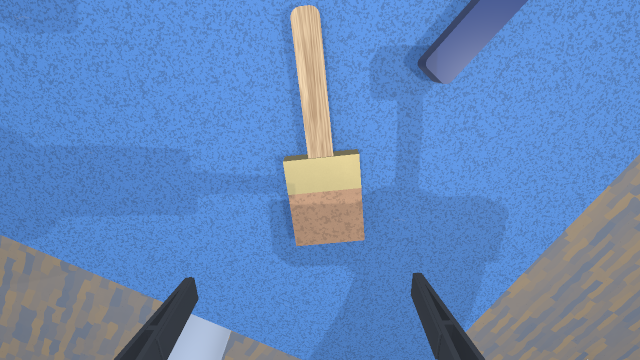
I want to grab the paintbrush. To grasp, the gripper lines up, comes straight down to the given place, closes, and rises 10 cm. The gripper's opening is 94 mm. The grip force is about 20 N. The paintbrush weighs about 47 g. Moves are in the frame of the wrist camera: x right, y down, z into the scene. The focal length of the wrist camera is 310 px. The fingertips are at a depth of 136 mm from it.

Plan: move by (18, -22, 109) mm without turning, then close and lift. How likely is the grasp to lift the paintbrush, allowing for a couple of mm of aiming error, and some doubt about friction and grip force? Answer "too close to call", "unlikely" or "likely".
likely

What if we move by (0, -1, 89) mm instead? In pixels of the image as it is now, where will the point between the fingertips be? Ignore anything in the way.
(310, 243)

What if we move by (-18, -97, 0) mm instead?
(262, 63)
